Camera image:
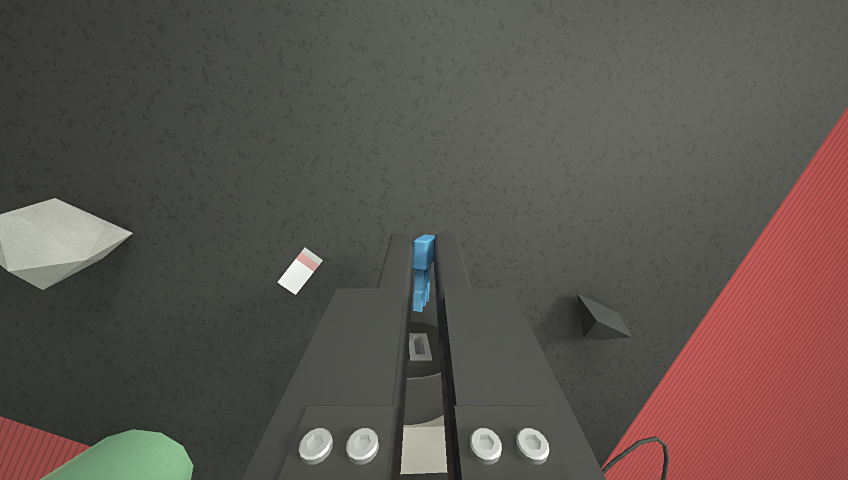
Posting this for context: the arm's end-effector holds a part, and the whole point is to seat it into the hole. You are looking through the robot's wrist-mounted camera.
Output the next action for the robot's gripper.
Twist the part 19° counterclockwise, as seen from its back end. Then push it straight in.

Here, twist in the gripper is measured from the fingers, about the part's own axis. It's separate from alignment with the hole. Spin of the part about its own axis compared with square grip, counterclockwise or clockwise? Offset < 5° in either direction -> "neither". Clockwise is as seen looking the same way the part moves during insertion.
clockwise
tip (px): [421, 305]
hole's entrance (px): [418, 344]
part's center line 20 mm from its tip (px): [423, 270]
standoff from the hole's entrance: 23.2 mm
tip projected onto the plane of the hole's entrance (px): [418, 344]
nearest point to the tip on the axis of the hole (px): [421, 305]
